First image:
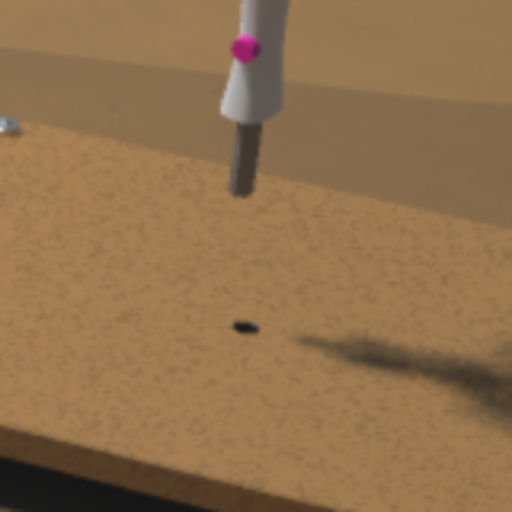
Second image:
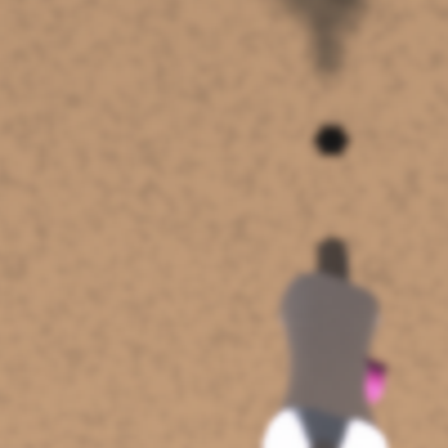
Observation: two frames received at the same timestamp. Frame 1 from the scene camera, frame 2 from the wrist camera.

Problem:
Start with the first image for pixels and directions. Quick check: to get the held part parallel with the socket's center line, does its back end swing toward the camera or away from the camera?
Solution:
Away

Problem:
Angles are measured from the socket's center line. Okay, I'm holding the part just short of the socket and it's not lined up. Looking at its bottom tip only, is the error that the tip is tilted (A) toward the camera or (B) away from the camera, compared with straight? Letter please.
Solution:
B

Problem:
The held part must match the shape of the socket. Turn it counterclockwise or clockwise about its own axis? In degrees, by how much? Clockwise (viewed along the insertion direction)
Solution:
Unclear from this view: somewhere between 8.0° clockwise and 26.0° counterclockwise. I'd look again from closer, or from another side.

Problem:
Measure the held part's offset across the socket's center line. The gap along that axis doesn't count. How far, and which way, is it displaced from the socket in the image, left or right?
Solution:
3.9 mm left

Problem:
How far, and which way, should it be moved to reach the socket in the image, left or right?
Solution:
3.9 mm right
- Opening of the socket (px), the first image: (245, 327)
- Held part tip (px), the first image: (240, 192)
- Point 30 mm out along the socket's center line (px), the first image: (278, 143)
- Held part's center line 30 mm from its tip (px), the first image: (266, 4)
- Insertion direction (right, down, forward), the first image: [-0.04, 0.88, 0.47]
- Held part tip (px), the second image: (332, 249)
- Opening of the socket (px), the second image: (331, 140)
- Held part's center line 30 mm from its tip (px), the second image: (327, 394)
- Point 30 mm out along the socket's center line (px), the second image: (310, 246)
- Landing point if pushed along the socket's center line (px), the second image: (346, 172)
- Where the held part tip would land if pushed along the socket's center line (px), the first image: (217, 326)
